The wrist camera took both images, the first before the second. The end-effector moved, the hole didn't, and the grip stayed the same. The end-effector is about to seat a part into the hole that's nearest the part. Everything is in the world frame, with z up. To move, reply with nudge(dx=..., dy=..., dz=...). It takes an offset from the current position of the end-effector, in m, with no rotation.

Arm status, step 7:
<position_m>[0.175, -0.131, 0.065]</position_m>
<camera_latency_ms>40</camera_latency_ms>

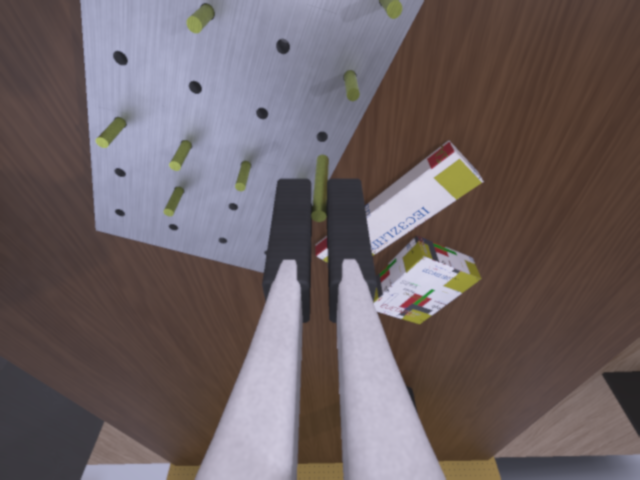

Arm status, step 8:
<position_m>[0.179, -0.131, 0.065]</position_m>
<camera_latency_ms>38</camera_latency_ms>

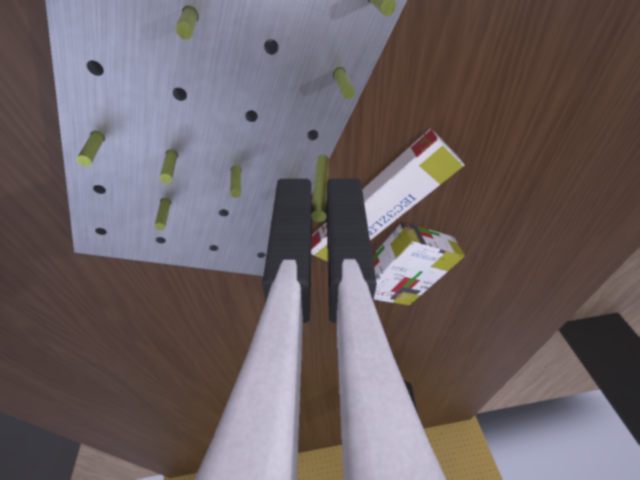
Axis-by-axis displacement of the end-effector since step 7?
[0.004, 0.000, 0.000]
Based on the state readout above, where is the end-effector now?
[0.179, -0.131, 0.065]
